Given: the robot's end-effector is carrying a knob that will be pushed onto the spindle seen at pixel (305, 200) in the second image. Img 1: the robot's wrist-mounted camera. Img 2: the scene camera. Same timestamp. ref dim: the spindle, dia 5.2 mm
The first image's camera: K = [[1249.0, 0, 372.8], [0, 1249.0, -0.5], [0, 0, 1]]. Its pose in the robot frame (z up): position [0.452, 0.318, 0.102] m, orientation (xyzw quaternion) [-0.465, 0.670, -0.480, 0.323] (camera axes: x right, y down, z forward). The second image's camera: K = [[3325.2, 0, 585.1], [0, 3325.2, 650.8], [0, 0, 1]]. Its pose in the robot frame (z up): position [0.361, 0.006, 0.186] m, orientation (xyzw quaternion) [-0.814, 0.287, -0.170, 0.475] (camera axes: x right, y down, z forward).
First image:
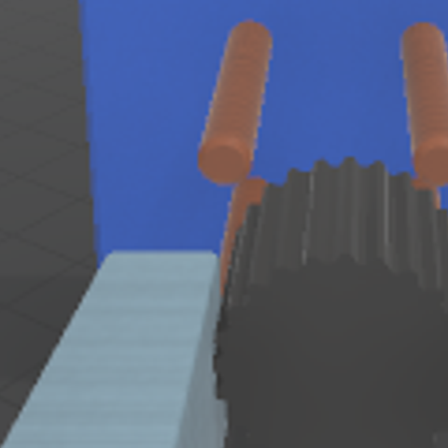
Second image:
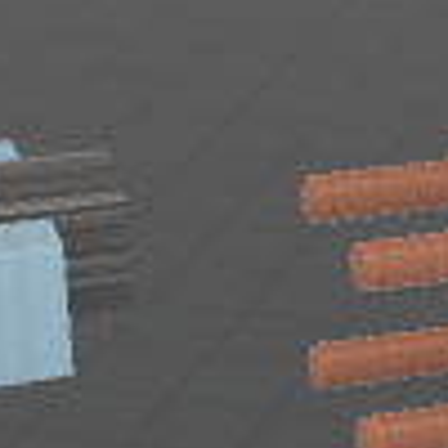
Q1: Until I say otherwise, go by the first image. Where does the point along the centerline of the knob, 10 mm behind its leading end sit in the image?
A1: (343,338)
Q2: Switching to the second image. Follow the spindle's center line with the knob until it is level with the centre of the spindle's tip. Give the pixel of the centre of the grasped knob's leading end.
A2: (331,204)
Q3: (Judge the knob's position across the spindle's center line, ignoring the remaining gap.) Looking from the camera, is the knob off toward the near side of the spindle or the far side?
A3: Near side
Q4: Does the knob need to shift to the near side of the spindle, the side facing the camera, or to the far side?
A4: far
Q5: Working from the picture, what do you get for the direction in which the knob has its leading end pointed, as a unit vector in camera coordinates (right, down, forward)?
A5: [0.95, -0.15, 0.27]
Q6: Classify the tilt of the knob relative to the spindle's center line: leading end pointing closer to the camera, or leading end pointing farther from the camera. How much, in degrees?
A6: Closer, 1°
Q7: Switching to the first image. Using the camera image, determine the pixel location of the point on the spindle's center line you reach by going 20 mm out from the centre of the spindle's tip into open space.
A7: (199,279)
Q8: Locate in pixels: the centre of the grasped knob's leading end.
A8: (346,260)
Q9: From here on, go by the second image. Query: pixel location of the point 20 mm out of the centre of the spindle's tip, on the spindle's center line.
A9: (127,221)
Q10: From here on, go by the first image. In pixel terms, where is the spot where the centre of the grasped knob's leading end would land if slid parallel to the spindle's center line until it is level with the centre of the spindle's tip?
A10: (347,127)
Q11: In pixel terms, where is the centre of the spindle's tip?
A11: (224,163)
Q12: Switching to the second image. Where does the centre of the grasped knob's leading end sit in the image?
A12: (116,230)
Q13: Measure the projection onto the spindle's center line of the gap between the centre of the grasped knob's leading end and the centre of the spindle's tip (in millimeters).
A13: 23 mm
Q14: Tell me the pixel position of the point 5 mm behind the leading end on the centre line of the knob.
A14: (69,236)
